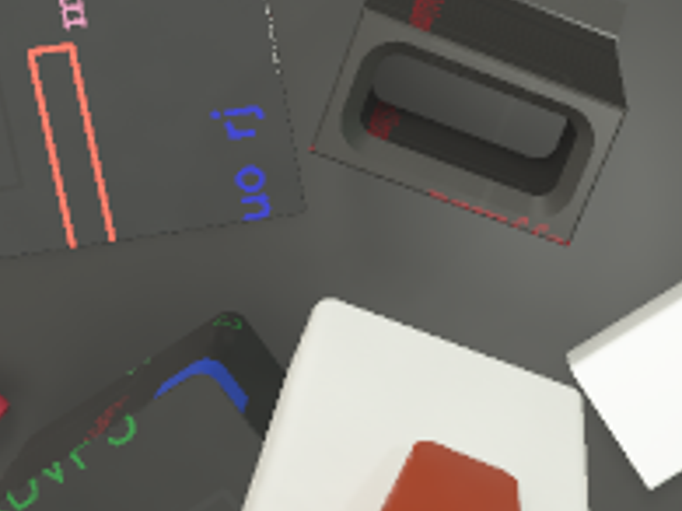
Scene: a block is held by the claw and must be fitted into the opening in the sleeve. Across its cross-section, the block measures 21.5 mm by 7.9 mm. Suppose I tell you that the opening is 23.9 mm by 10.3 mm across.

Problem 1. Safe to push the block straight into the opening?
Yes. It's lined up and straight, so push it straight in.
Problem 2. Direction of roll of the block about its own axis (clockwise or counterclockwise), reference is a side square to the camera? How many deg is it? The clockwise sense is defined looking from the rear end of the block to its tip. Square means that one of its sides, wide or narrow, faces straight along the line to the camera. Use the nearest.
clockwise, 15°
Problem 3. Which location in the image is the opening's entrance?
[468, 131]
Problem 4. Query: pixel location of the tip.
[436, 388]
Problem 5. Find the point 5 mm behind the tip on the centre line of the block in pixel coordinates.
[432, 419]
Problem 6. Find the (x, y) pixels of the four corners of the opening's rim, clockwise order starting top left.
[383, 52], [583, 129], [549, 208], [352, 134]
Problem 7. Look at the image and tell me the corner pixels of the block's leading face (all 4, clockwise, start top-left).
[320, 293], [588, 393], [547, 477], [283, 382]
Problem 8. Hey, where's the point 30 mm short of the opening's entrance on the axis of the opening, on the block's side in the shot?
[456, 227]
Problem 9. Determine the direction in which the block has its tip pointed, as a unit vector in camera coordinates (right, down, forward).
[-0.07, -0.35, 0.93]
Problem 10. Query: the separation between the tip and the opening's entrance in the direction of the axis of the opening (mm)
63.7 mm
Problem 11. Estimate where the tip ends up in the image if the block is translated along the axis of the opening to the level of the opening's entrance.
[469, 132]
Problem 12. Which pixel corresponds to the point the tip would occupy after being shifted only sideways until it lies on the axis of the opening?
[435, 388]
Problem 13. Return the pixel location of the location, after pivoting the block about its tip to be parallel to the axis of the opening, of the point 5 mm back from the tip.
[432, 419]
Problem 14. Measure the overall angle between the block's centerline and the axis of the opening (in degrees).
0°
